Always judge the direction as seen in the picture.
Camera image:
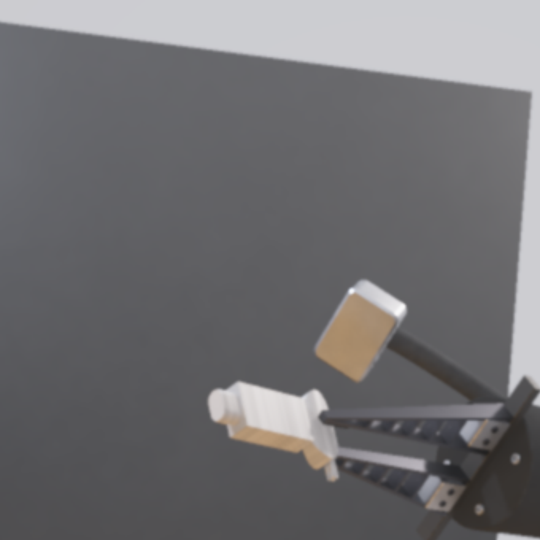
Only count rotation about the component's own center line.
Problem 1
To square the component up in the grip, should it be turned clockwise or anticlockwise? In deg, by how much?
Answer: 22° anticlockwise
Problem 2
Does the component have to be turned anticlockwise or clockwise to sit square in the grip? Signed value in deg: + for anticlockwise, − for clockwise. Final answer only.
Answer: +22
